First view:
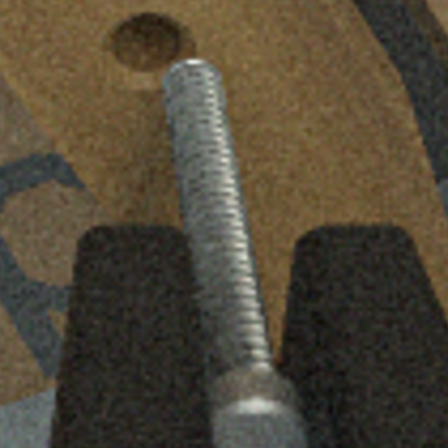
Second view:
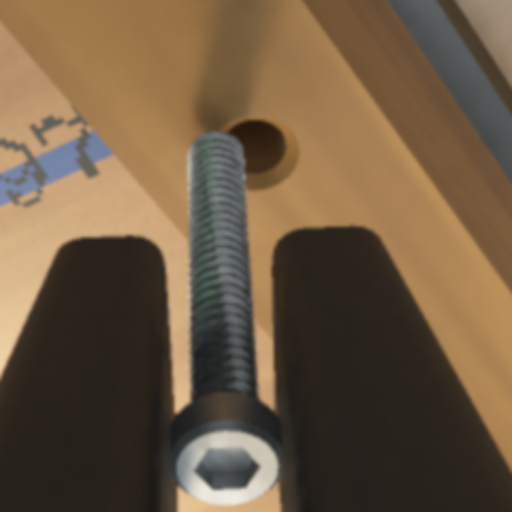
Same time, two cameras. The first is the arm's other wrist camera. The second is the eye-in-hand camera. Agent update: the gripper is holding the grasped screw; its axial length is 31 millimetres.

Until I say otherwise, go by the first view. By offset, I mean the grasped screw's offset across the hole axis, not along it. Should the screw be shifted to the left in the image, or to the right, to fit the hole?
It should be shifted to the left.

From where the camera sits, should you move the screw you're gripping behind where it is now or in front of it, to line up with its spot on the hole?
In front

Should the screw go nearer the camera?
Yes
